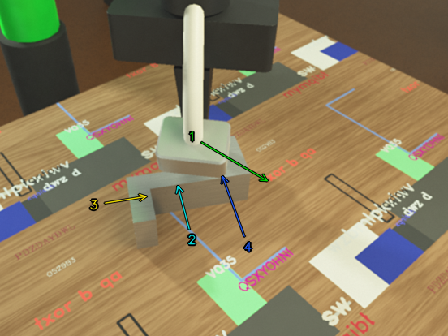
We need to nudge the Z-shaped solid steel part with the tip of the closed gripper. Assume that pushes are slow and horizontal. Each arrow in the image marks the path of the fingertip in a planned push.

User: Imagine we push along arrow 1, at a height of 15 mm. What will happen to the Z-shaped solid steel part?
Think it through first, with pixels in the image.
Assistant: The push goes from [201, 142] to [267, 180].
In the image, it goes mostly right.
The center of mass is at [188, 188].
The push's line passes above the center of mass.
Pushing right, above the center of mass, turns it clockwise.
Answer: It slides, and turns clockwise by about 30° (seen from above).
